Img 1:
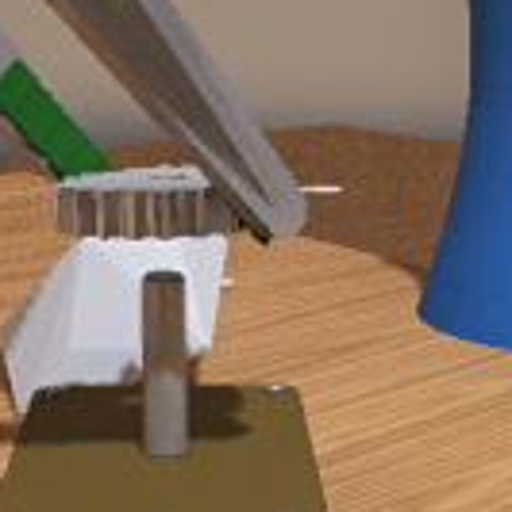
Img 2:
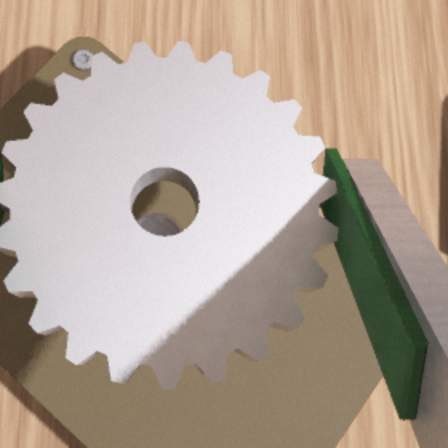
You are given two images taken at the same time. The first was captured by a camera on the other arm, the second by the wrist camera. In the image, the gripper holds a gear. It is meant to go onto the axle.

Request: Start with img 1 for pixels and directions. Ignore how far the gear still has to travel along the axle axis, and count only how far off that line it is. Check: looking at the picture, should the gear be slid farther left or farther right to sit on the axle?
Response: Farther left
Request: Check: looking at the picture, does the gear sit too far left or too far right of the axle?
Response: Too far right
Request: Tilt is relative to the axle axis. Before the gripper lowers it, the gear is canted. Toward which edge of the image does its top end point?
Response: Left
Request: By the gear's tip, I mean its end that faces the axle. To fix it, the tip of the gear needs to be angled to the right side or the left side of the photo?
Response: It needs to be angled to the left side.
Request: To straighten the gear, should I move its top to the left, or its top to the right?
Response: Top to the right
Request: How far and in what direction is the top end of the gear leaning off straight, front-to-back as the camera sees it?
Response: 4° away from the camera
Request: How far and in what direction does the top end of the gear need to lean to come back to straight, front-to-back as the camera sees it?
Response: 4° toward the camera
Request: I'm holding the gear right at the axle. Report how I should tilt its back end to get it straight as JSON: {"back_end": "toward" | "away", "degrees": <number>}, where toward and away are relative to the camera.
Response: {"back_end": "toward", "degrees": 4}
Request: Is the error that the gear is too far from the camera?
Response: Yes
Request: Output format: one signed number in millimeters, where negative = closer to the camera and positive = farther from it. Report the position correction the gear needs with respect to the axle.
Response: -2
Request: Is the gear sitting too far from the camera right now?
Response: Yes
